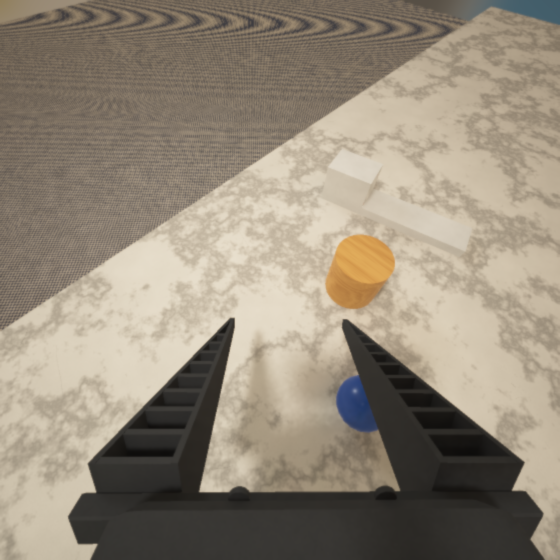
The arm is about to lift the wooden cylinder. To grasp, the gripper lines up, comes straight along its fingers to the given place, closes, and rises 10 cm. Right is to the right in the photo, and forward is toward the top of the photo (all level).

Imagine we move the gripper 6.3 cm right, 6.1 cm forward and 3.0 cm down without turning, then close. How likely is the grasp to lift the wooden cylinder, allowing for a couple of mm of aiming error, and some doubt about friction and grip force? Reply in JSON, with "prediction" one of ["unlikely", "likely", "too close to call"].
{"prediction": "likely"}

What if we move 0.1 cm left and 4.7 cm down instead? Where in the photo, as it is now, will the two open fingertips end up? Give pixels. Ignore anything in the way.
(241, 345) and (326, 345)

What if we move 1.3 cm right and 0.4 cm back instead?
(255, 329) and (363, 330)

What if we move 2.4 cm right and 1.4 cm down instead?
(274, 330) and (373, 331)

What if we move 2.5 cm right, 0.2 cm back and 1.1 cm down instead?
(275, 332) and (376, 333)

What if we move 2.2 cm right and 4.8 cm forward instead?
(271, 256) and (364, 258)

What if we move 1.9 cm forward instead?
(237, 294) and (338, 295)

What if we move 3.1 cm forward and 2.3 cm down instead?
(242, 293) and (330, 294)
